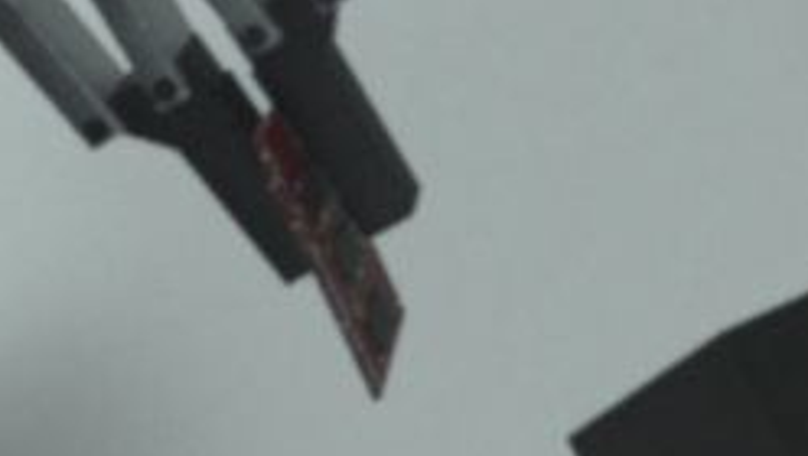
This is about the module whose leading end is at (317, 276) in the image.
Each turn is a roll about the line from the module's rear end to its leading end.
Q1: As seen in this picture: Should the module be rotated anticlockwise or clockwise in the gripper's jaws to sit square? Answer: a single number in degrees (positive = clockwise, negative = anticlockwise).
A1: -10
